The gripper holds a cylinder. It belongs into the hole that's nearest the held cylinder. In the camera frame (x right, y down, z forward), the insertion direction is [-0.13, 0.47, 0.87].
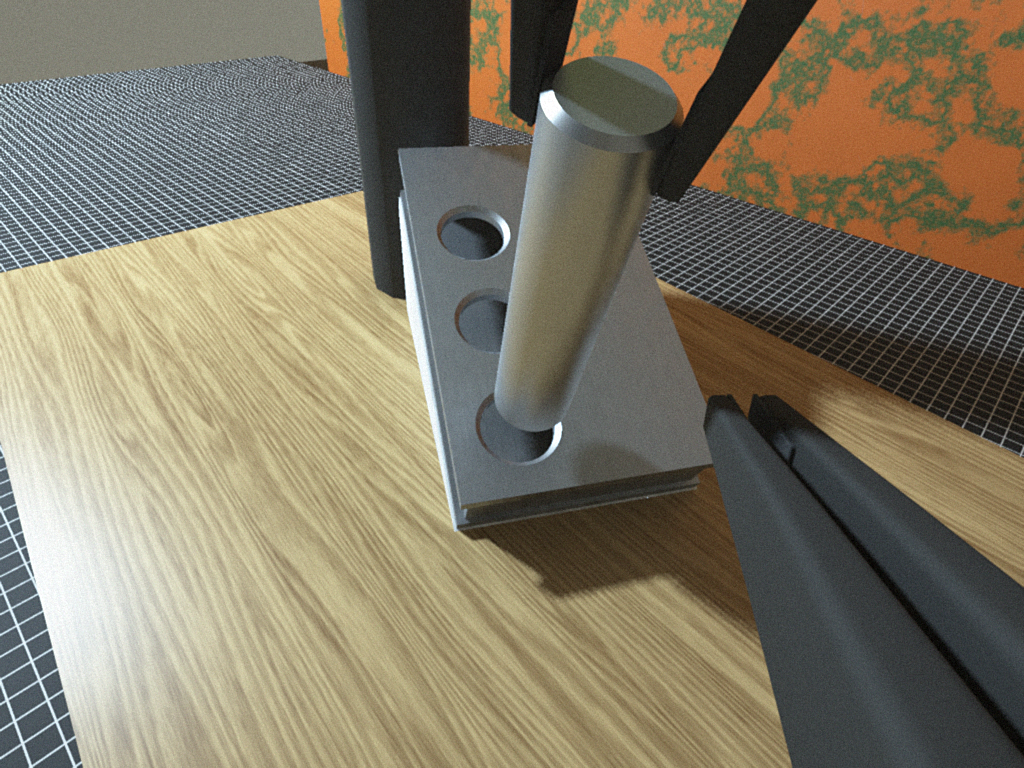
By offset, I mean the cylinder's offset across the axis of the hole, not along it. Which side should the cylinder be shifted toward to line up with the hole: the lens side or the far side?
the lens side
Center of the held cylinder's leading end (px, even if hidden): [531, 399]
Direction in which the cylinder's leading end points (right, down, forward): [-0.10, 0.49, 0.87]
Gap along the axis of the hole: 13.7 mm
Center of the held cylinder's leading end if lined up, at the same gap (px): [524, 408]
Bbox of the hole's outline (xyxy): [480, 390, 555, 460]
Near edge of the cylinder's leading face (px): [521, 426]

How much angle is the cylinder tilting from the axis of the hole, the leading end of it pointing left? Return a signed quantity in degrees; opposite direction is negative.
-2

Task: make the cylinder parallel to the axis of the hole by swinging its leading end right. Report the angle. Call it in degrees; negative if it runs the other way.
-2
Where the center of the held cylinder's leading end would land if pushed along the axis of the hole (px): [525, 415]
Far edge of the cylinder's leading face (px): [540, 373]
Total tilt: 2°
